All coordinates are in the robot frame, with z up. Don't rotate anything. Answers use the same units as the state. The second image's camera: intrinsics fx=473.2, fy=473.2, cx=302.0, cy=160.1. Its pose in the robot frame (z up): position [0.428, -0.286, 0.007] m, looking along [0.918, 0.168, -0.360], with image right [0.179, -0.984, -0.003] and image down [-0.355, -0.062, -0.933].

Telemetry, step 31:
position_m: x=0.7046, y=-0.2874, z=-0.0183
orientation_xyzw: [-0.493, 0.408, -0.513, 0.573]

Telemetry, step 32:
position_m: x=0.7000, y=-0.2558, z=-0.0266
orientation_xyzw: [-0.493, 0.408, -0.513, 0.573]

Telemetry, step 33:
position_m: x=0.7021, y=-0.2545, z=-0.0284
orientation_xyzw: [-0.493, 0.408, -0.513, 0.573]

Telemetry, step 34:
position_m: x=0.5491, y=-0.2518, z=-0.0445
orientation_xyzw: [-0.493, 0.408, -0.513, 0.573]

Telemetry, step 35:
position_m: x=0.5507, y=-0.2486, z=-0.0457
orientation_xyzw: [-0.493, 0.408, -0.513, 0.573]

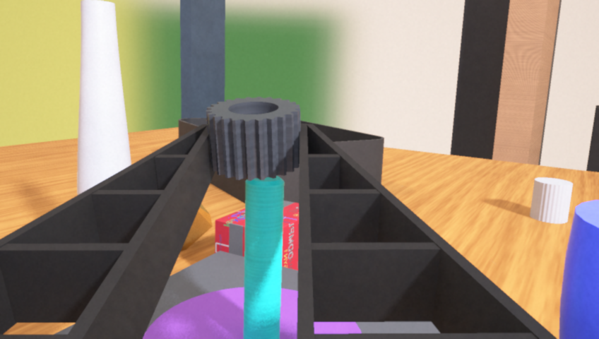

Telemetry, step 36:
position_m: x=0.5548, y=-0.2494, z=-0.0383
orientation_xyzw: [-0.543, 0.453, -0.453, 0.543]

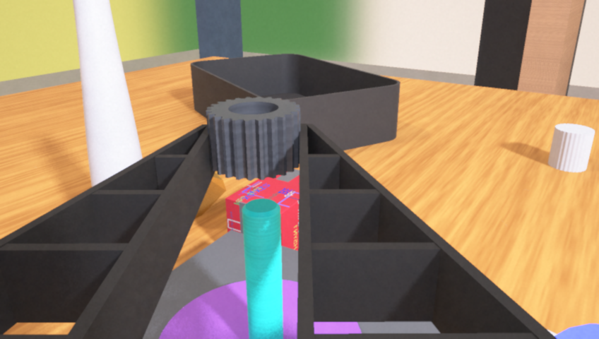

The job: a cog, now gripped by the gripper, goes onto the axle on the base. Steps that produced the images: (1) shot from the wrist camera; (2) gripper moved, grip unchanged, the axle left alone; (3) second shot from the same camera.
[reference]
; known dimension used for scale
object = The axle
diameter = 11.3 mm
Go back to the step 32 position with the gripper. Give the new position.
x=0.7000, y=-0.2558, z=-0.0266
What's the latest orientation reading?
[-0.543, 0.453, -0.453, 0.543]
